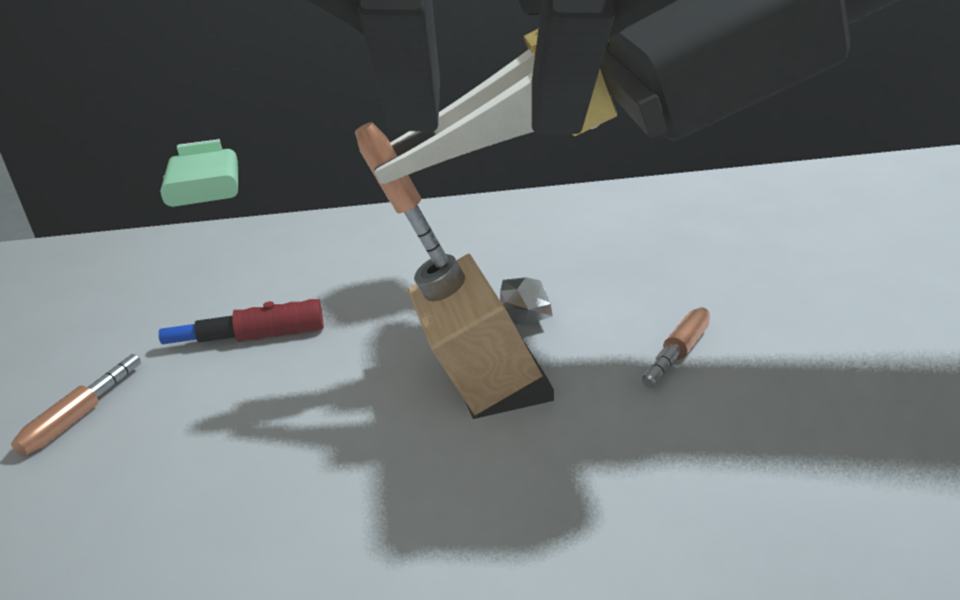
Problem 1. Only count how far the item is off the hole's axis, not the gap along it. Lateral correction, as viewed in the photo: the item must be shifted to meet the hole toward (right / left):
Left

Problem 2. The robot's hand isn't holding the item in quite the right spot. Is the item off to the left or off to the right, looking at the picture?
It's off to the right.

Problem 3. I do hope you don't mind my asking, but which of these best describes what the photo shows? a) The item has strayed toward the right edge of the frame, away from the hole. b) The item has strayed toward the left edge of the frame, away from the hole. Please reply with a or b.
a

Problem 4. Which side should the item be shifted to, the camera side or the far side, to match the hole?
The far side, 1.5 mm.

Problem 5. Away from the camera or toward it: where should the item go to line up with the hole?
Away from it

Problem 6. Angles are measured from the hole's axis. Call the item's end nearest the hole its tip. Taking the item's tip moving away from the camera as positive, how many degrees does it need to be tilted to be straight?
4°

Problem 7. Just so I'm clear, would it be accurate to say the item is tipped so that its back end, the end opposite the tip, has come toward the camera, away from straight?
No

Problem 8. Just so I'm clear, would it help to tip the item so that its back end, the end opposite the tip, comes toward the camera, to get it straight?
Yes
